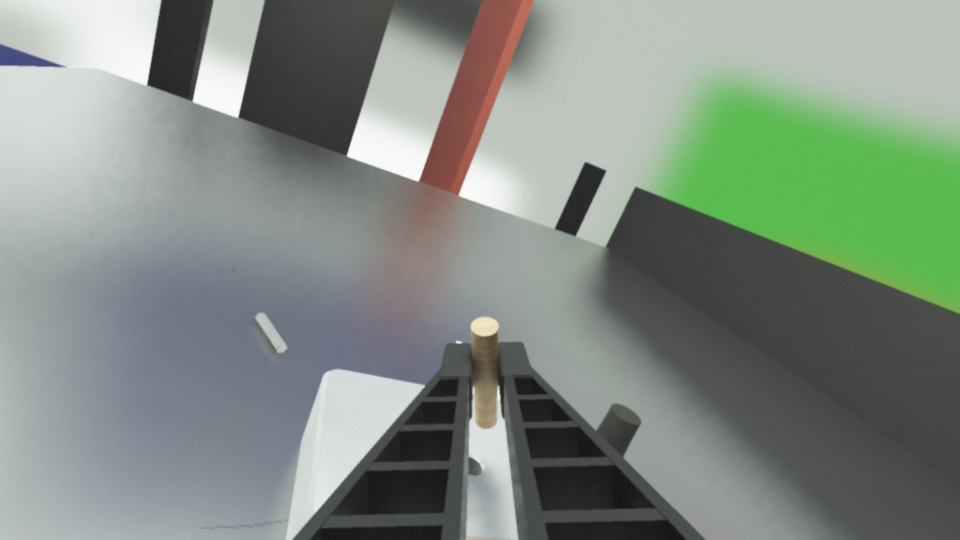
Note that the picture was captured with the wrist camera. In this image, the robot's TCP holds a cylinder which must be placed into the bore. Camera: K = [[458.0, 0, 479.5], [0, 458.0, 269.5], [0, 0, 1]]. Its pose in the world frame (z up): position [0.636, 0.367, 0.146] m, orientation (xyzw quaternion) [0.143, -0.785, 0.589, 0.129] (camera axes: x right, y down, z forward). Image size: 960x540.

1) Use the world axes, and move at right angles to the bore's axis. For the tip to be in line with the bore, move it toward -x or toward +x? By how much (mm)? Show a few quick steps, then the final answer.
Move to the right ≈ 2.0 mm, along [-0.98, 0.20, 0.00]
Move further from the camera ≈ 0.5 mm, along [-0.20, -0.98, 0.00]
x: 2.0 × -0.98 + 0.5 × -0.2 = -2.1 mm
Answer: -x, 2.1 mm

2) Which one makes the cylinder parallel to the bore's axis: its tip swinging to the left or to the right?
Left

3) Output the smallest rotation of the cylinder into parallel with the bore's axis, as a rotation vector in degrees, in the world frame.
[20, -20, 0]

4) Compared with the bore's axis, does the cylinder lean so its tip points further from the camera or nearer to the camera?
Further

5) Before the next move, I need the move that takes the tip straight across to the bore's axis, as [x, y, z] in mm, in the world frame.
[-2.0, -0.1, 0.0]

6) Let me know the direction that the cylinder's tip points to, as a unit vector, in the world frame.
[-0.34, -0.34, -0.88]

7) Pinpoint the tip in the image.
(486, 419)

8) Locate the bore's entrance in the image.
(470, 464)

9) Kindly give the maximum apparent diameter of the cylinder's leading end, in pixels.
23 px

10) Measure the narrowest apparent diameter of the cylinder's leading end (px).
19 px

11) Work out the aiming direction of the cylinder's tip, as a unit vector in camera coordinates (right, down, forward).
[0.02, 0.82, 0.58]

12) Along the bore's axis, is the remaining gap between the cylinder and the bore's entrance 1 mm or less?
No

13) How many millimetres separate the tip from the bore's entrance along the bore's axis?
20.0 mm

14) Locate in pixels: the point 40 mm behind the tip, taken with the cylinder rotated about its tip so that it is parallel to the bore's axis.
(530, 323)

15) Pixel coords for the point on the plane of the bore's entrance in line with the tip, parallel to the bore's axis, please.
(465, 462)
